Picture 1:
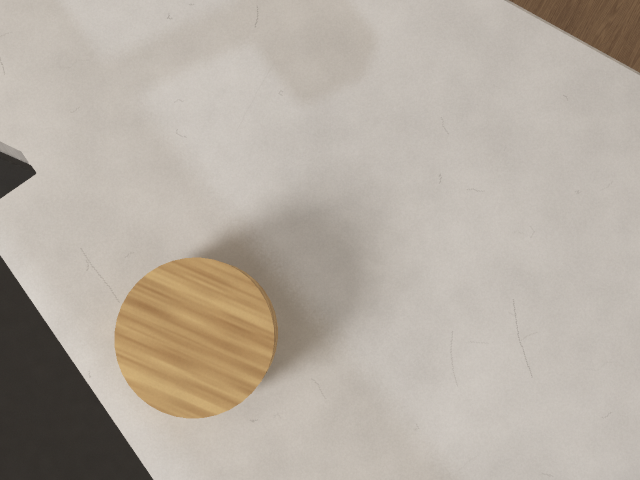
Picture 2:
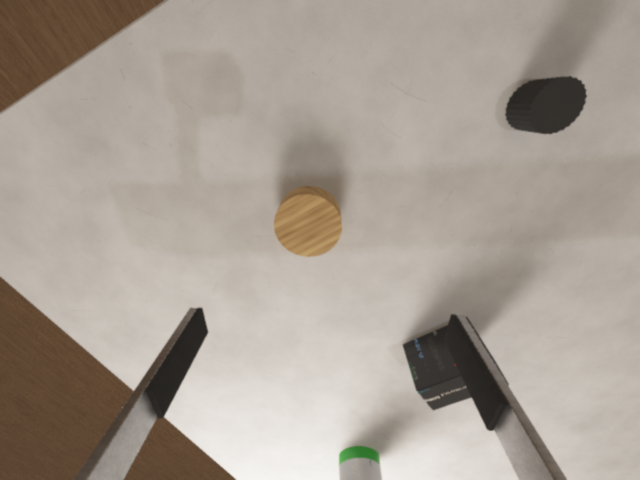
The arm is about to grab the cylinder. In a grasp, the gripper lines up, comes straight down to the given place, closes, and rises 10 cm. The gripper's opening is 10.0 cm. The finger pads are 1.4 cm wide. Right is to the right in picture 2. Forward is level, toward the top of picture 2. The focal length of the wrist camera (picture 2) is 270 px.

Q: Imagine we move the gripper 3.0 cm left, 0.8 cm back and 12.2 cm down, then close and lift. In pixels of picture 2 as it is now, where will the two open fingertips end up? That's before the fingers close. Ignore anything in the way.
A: (232, 221) and (351, 223)

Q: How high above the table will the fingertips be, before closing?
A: 1.1 cm

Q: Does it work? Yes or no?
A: Yes
